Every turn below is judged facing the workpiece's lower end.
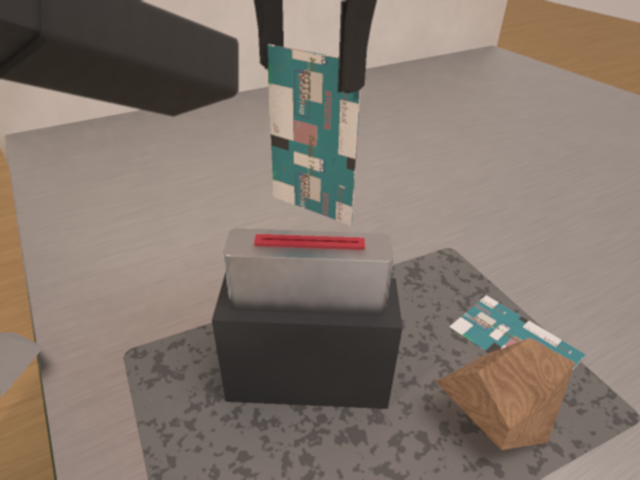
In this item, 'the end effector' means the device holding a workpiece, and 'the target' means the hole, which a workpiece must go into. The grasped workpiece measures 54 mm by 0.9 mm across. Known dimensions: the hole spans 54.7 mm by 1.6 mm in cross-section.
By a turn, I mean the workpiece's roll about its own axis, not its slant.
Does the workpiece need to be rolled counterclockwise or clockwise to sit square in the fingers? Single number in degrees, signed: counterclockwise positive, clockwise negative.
11
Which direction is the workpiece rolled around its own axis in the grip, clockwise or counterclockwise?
clockwise
